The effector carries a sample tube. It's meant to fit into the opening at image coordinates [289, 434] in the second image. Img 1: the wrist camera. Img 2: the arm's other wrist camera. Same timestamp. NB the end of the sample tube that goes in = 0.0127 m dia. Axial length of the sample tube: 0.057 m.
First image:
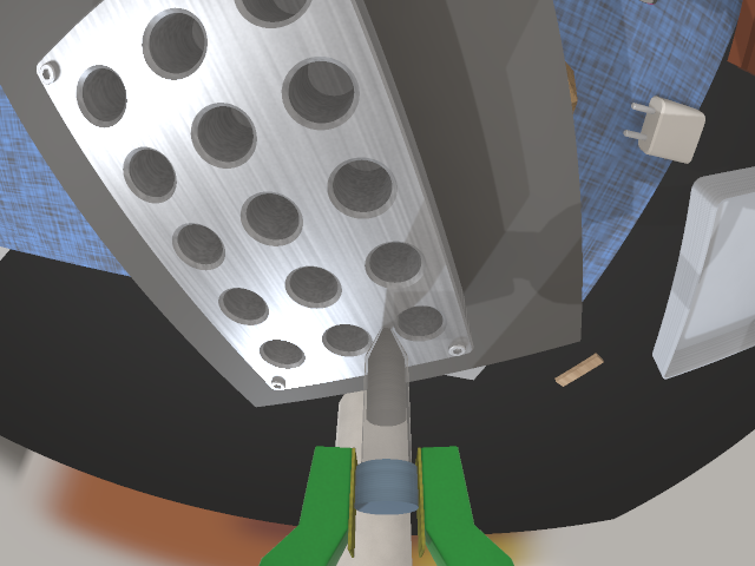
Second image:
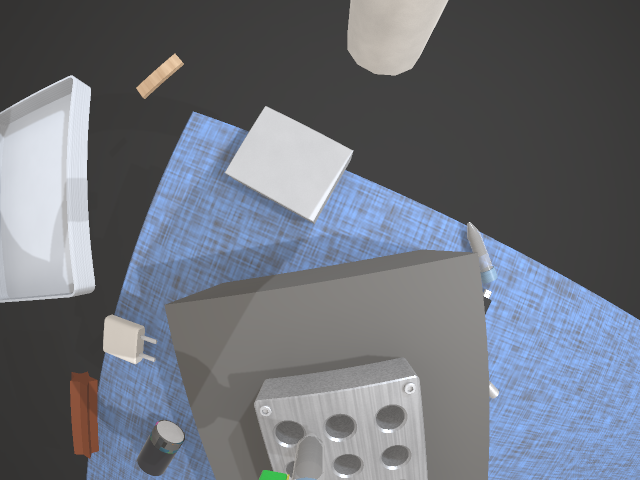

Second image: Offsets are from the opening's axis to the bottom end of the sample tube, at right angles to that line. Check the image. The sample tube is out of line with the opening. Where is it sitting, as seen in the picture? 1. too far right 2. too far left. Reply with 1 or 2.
1
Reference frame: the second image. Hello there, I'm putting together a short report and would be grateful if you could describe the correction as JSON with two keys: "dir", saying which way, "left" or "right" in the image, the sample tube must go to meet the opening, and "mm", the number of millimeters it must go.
{"dir": "left", "mm": 10.8}
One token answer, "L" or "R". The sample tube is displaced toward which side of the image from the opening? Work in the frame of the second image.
R
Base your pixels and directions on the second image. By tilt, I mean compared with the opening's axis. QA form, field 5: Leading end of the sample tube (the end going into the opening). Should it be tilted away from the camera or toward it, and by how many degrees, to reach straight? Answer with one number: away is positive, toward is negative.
-2.6°
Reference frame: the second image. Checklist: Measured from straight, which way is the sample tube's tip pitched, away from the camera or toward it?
The tip is pitched 2.6° away from the camera.
